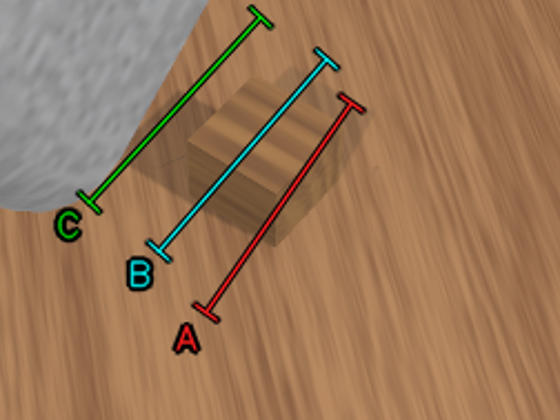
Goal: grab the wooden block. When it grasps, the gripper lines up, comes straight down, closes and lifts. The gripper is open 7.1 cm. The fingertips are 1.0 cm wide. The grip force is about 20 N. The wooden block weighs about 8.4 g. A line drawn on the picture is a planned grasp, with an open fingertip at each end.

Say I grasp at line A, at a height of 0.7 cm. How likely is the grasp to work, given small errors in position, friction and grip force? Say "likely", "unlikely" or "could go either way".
likely
